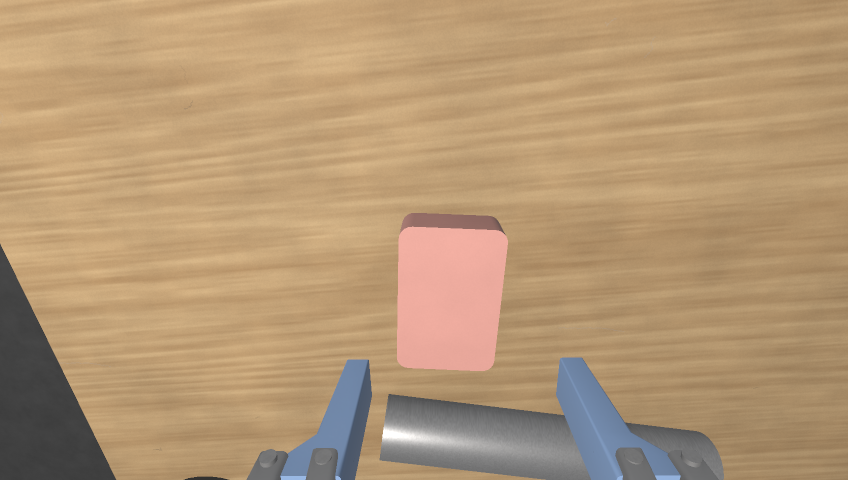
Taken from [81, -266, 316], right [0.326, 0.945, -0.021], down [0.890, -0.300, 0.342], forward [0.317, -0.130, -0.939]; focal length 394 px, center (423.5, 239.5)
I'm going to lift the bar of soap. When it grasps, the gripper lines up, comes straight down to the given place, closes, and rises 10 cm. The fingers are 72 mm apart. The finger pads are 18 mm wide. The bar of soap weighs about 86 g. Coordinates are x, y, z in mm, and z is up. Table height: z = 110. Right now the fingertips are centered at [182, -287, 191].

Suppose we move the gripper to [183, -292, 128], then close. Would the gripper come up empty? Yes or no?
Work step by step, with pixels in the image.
Open fingertips: [380, 303] and [514, 302]
Their height above the table: 18 mm
Way in: clear.
The fingers overlap it by 6 mm from their tips.
Width at the pads: 54 mm
Once gripped, the pads press on it head-on.
Weight: about 86 g
Center of mass: [448, 292], 3 mm horizontally from the middle of where it's gripped
The pads can hold that.
Answer: No
